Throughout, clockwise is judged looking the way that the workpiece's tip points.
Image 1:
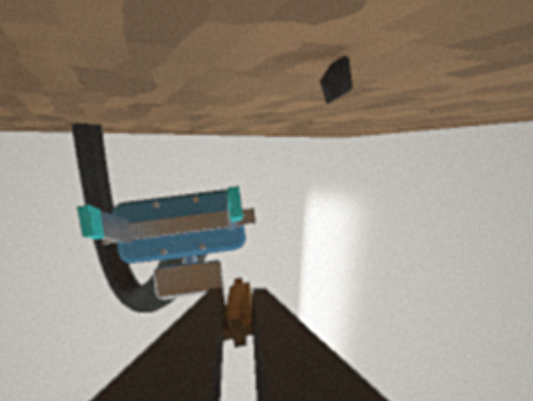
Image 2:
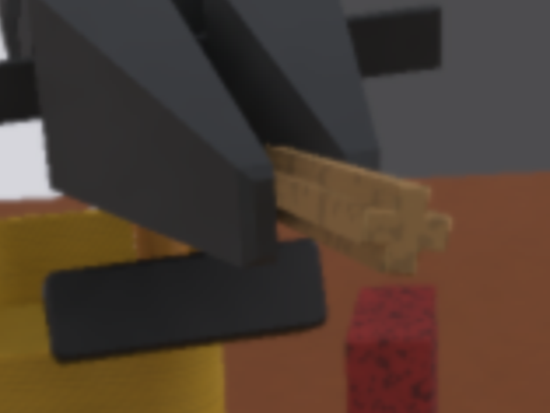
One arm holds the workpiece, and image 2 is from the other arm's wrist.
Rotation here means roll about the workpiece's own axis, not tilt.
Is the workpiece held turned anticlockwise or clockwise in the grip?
Anticlockwise
